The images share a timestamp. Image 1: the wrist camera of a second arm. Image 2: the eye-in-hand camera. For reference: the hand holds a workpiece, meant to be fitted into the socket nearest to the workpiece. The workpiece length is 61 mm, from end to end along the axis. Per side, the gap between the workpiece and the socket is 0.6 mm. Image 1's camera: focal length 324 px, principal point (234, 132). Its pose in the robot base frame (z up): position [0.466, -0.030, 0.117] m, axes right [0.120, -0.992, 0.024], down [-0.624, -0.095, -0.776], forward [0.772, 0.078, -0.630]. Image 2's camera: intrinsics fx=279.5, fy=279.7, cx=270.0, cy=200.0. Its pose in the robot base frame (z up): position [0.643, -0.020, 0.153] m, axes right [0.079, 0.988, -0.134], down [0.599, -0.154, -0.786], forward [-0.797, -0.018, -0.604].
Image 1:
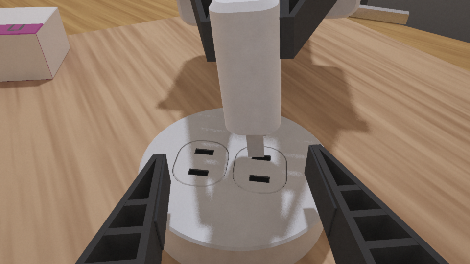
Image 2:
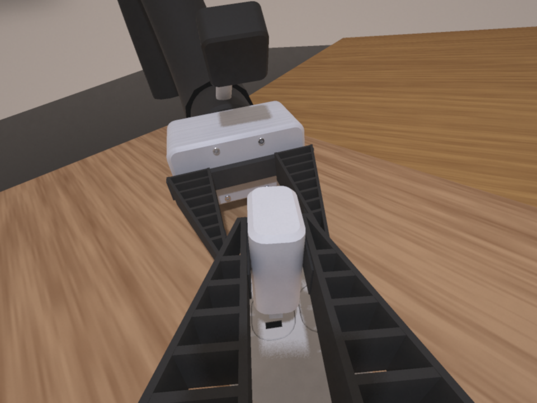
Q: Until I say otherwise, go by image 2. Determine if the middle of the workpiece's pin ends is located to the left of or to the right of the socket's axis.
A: right
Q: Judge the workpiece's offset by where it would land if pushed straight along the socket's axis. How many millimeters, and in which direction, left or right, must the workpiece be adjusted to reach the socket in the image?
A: 2 mm, left
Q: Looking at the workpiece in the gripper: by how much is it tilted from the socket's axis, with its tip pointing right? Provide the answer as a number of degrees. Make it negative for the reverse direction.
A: -7
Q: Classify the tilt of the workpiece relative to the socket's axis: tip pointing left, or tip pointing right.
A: left
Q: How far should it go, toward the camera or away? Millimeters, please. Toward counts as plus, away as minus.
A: -2 mm
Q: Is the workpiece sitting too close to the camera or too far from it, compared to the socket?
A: Too close
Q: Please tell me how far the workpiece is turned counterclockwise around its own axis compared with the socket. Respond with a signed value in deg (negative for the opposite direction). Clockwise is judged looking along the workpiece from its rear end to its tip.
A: 0
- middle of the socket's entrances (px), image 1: (260, 167)
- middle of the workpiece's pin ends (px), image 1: (257, 145)
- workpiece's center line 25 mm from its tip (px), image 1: (253, 92)
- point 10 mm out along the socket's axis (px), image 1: (262, 150)
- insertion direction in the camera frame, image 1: [-0.02, 0.78, 0.63]
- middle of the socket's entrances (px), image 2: (272, 312)
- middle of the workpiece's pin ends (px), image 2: (274, 305)
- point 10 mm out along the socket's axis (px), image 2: (270, 301)
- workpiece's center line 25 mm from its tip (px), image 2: (274, 272)
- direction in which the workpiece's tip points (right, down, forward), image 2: [0.01, 0.79, 0.61]
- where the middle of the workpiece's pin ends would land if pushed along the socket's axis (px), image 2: (277, 316)
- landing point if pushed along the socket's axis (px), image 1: (255, 163)
